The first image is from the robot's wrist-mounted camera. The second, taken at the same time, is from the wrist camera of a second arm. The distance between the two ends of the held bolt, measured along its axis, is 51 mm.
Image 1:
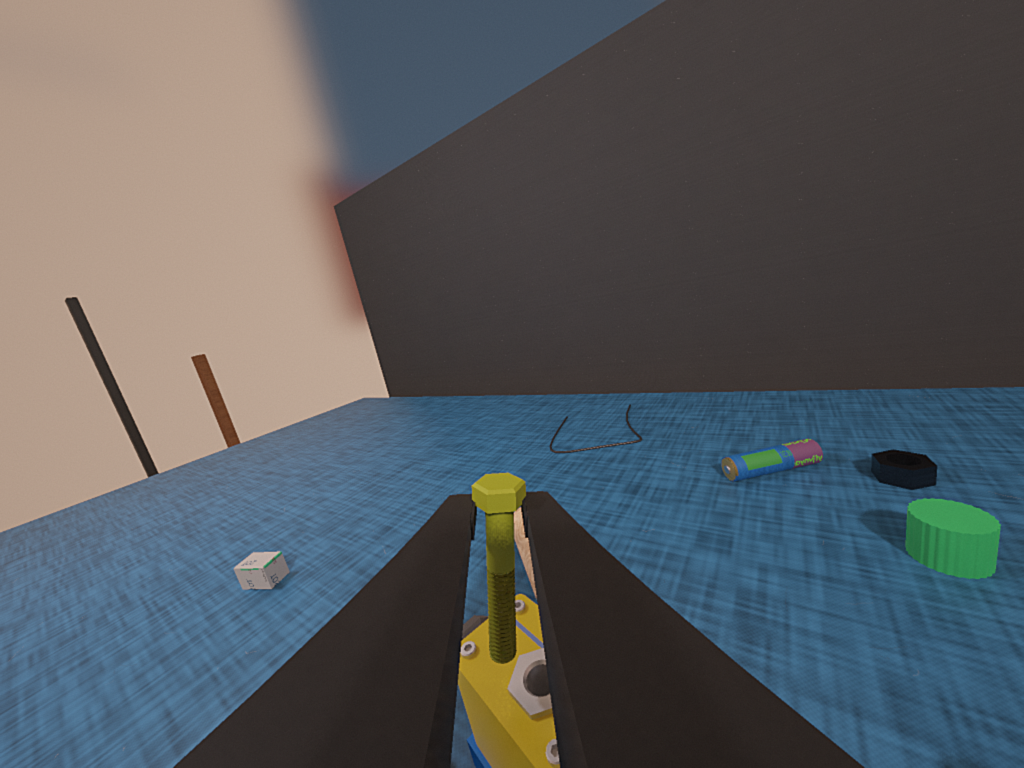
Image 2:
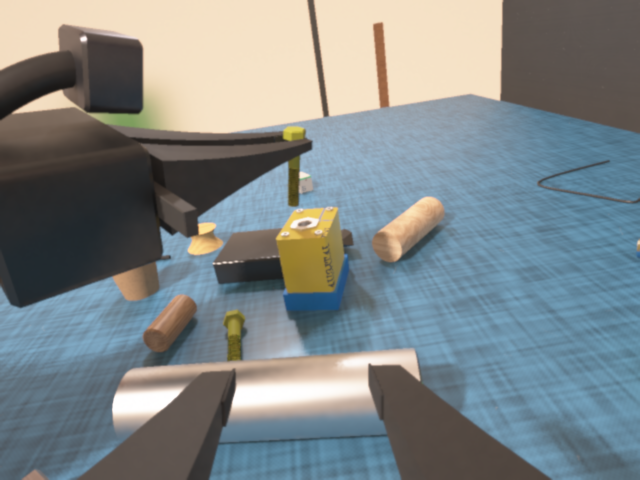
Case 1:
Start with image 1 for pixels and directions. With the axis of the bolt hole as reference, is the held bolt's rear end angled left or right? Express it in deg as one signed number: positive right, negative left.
11
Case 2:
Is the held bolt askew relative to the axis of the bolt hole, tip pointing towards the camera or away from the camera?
Towards
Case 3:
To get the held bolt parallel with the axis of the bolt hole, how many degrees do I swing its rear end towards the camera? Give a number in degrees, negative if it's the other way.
3
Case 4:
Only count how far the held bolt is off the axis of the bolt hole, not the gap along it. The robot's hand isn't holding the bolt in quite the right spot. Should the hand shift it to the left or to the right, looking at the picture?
It should shift it to the right.
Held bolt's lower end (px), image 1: (502, 652)
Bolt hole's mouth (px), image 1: (541, 677)
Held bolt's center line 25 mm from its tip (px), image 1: (501, 571)
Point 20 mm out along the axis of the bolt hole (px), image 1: (528, 622)
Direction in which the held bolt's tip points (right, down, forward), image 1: [0.02, 0.99, 0.14]
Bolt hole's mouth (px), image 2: (304, 223)
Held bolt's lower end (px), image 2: (293, 204)
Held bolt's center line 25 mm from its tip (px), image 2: (293, 169)
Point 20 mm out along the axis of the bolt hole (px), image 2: (299, 194)
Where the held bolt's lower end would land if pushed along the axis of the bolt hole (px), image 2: (296, 220)
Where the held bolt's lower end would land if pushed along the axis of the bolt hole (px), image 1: (511, 684)
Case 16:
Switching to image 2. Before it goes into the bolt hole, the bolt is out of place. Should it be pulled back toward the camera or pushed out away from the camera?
Pulled back
